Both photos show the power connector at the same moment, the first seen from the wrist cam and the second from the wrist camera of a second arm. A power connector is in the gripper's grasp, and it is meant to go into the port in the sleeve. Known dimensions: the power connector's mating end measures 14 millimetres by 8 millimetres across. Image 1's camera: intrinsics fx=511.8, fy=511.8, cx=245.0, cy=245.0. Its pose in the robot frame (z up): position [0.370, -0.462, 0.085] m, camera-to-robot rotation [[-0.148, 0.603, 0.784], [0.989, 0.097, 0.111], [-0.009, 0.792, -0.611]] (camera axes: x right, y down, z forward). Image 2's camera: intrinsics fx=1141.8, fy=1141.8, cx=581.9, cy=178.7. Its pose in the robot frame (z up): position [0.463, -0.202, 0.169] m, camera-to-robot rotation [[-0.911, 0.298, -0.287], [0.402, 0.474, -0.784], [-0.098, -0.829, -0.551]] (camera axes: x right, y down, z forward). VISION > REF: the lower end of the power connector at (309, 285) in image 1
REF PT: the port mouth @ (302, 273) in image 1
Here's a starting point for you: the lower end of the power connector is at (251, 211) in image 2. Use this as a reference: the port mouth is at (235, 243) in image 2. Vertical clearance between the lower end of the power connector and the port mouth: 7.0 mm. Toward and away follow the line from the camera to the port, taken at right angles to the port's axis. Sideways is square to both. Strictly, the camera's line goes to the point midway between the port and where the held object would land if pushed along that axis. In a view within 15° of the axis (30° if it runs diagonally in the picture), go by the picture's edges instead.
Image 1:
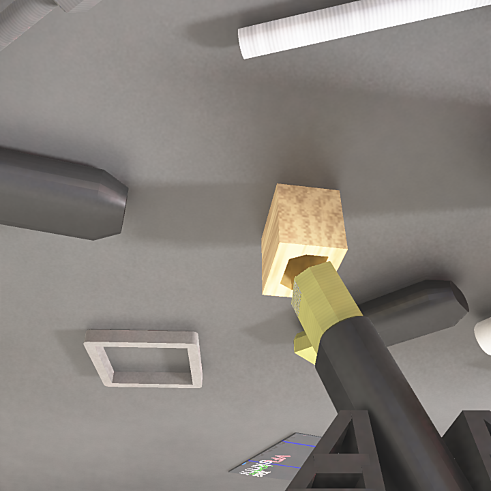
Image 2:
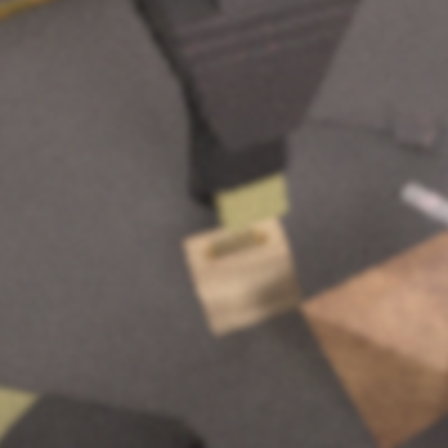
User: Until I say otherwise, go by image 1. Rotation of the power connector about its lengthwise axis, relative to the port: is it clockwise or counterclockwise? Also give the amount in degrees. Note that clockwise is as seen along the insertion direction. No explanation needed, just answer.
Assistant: 9° counterclockwise
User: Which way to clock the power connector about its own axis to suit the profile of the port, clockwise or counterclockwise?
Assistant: clockwise
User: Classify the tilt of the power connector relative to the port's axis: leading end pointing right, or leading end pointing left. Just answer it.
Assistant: left
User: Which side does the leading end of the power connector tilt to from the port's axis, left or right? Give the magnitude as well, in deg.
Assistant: 21° left
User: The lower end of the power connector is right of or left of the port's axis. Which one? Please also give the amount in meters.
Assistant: 0.0013 m right
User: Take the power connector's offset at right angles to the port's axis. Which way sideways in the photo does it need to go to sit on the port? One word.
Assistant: left
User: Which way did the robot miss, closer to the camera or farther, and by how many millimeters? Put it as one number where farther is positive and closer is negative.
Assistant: -5.4 mm
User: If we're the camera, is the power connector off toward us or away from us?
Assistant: toward us
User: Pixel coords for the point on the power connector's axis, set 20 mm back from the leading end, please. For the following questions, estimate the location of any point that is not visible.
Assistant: (352, 365)
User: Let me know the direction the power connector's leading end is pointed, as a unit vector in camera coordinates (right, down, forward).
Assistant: [-0.34, -0.72, 0.60]
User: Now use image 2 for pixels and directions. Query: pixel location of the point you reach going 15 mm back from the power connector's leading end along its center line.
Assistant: (244, 169)
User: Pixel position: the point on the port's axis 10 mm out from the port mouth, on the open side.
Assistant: (223, 208)
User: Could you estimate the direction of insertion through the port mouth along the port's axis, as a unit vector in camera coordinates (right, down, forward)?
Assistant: [0.10, 0.83, 0.55]
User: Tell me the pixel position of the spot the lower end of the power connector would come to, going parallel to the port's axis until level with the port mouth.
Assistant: (258, 235)
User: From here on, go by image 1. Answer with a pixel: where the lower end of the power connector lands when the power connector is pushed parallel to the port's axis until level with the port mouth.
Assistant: (307, 259)
